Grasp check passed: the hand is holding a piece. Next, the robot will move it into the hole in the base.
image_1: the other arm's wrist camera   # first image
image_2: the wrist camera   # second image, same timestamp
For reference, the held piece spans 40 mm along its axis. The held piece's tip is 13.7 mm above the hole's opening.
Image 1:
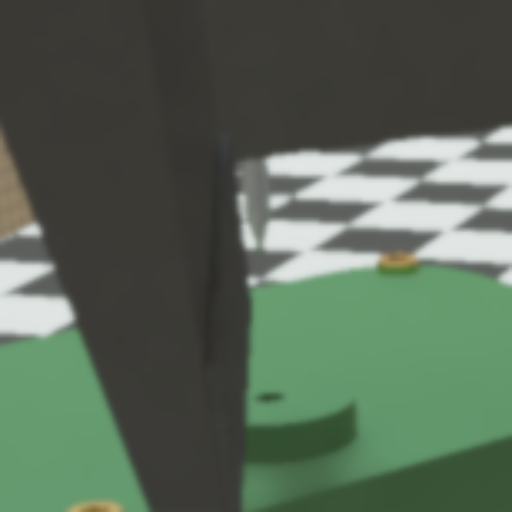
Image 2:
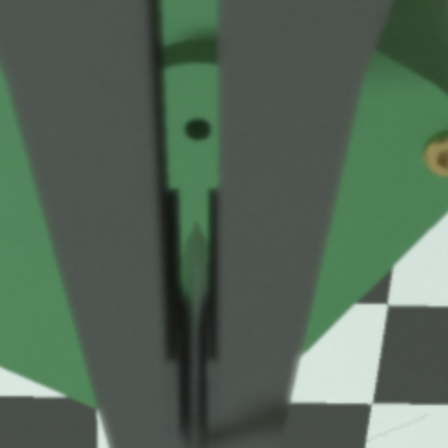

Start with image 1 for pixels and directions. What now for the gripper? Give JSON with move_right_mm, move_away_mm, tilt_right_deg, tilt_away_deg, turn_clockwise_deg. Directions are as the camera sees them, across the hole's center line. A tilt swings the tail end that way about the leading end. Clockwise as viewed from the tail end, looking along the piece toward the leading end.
{"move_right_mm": 0.1, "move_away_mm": -0.1, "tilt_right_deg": 0, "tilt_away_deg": 0, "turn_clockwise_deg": 0}
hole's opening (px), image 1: [269, 397]
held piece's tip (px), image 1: [260, 251]
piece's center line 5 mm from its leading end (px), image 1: [257, 197]
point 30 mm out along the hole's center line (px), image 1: [250, 70]
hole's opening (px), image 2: [198, 129]
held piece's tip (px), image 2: [196, 223]
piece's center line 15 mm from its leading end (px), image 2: [195, 338]
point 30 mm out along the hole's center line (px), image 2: [195, 348]
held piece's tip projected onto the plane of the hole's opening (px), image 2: [197, 130]
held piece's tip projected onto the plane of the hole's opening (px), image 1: [268, 397]
